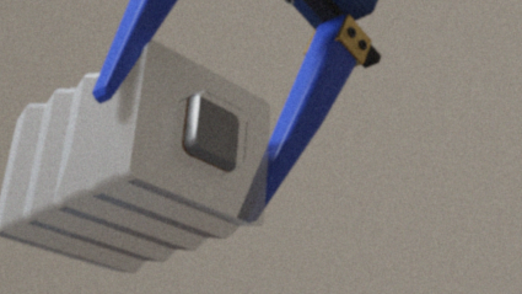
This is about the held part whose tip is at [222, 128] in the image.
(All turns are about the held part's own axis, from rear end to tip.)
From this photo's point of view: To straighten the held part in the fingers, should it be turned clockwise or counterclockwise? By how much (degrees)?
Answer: Clockwise, 20°

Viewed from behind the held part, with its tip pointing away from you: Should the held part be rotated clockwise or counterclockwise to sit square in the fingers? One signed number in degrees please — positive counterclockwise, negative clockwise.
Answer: 20

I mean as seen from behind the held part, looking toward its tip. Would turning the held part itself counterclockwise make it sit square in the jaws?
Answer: Yes

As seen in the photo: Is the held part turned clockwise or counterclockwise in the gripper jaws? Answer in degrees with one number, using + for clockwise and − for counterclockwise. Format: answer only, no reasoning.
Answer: -20
